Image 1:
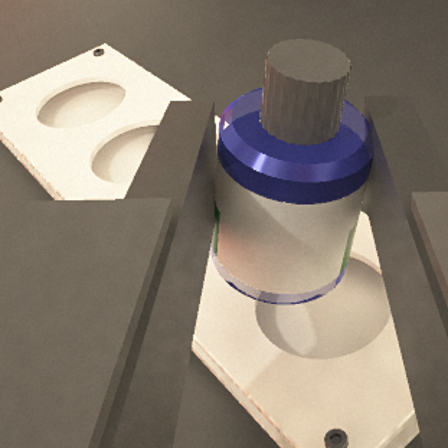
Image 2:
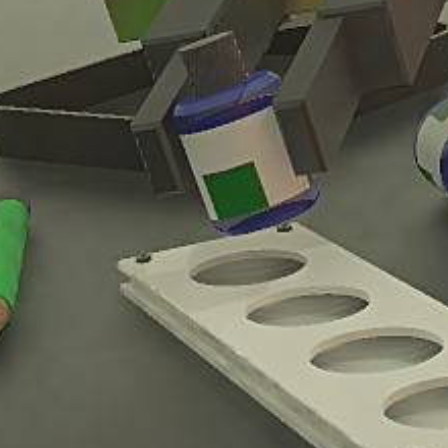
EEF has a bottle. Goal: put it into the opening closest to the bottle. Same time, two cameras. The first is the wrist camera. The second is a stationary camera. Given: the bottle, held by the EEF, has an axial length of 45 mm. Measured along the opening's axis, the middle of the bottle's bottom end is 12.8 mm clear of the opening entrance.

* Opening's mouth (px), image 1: (323, 299)
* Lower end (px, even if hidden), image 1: (278, 257)
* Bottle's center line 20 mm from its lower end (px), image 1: (290, 181)
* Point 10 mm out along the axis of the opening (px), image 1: (318, 266)
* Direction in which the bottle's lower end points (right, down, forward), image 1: [-0.12, 0.79, 0.60]
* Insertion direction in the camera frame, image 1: [0.12, 0.79, 0.61]
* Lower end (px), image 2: (270, 217)
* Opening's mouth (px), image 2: (248, 267)
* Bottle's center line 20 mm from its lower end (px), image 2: (242, 140)
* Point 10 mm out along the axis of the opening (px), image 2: (243, 228)
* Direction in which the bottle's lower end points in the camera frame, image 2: [0.34, 0.93, 0.12]
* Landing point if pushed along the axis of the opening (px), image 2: (276, 268)
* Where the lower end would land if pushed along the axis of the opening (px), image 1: (286, 298)
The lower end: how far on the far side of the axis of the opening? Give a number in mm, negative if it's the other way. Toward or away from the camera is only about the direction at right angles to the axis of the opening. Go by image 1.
1.8
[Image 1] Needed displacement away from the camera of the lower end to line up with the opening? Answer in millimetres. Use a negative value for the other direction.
-1.8
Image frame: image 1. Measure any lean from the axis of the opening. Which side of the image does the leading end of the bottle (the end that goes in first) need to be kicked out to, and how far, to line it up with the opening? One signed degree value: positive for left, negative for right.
-13.7°
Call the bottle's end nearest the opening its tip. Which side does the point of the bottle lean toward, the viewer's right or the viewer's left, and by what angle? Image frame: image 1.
The viewer's left, 13.7°
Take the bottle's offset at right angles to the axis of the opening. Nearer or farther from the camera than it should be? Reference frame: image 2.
nearer
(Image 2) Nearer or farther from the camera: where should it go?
farther
